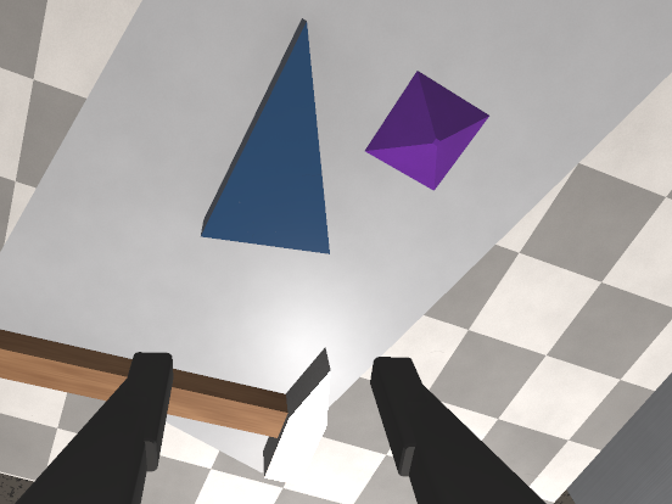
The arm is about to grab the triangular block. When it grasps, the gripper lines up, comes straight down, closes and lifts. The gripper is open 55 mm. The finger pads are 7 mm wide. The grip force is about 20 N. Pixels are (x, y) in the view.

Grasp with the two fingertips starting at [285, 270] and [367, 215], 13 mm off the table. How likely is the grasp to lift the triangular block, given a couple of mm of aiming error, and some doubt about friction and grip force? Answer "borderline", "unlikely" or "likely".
borderline
